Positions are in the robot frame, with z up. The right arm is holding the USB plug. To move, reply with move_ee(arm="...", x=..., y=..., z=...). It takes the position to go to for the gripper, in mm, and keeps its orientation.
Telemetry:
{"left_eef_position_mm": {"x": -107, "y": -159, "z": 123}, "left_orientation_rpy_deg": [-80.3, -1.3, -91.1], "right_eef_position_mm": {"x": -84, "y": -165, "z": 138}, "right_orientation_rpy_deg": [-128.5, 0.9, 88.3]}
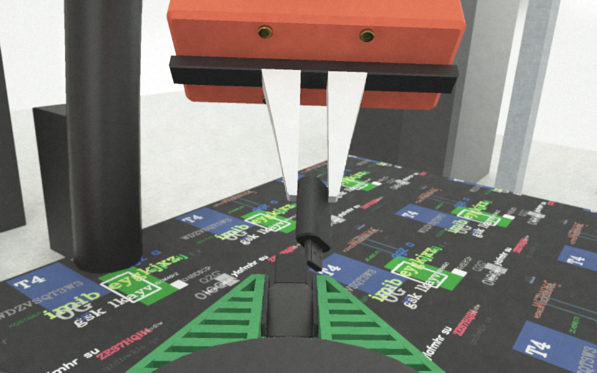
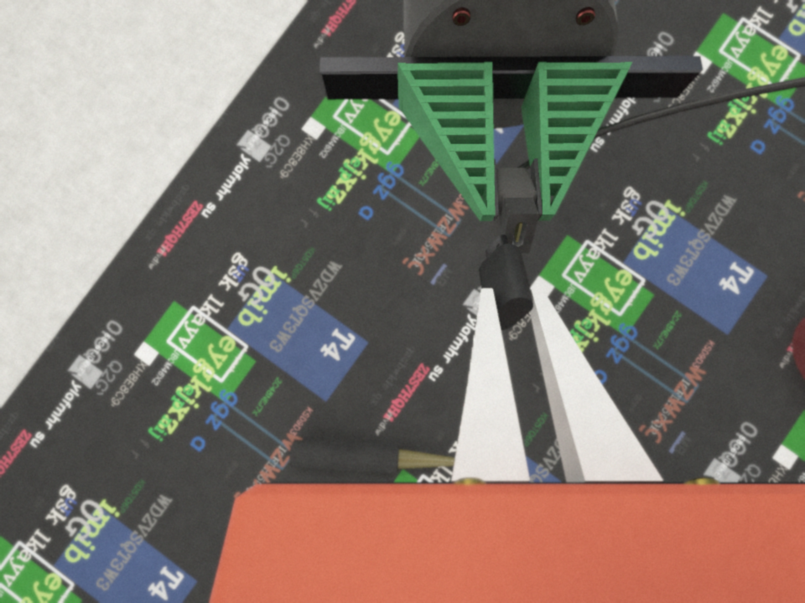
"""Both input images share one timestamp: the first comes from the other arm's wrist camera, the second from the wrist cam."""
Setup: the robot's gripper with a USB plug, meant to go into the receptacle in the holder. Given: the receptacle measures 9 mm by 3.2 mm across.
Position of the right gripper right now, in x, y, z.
{"x": -84, "y": -165, "z": 138}
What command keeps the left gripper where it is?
move_ee(arm="left", x=-107, y=-159, z=123)
